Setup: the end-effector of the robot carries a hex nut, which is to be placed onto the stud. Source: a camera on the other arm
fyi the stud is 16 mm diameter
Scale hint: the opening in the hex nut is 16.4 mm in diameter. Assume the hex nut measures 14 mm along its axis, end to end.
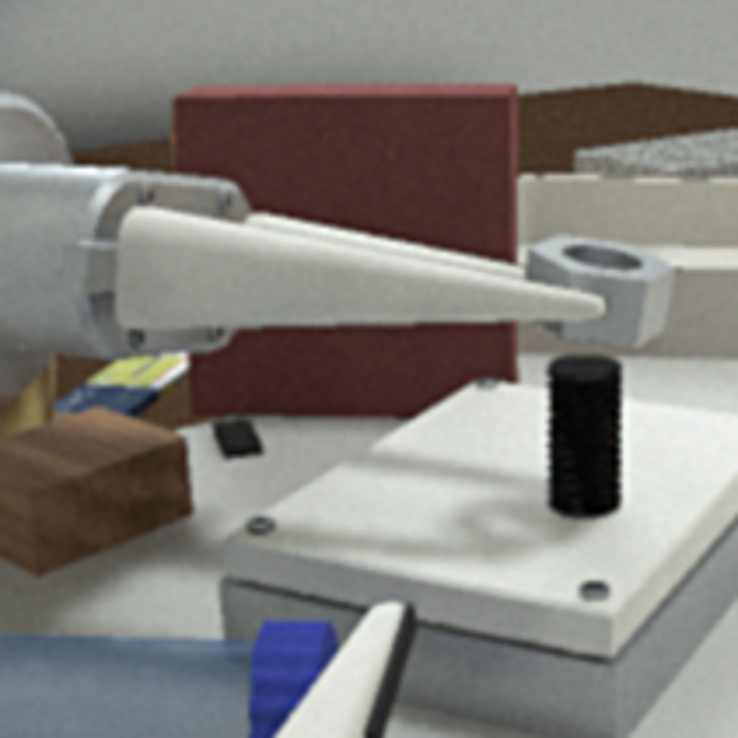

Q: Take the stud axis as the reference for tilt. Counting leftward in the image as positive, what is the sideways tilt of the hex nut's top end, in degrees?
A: -9°

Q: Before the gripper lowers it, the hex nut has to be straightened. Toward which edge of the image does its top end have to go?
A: Left

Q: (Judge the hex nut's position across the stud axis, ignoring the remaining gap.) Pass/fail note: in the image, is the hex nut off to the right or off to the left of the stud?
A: Off to the right

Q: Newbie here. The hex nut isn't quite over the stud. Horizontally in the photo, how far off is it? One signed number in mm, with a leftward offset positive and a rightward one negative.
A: -1 mm

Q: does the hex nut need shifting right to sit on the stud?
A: no
